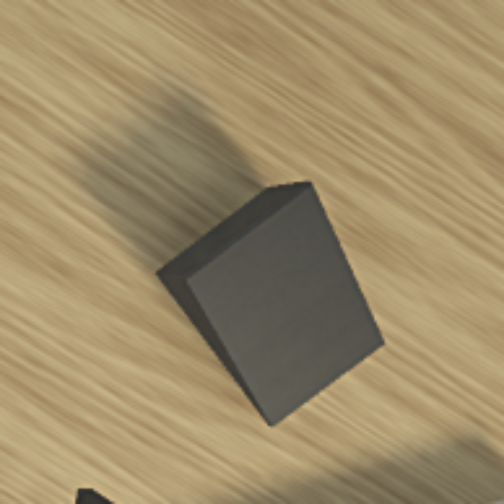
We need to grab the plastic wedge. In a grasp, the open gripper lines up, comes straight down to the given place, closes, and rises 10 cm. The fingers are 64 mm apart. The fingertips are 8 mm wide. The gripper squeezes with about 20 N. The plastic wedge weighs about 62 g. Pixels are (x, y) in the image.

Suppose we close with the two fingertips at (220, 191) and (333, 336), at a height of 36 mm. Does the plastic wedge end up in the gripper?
No
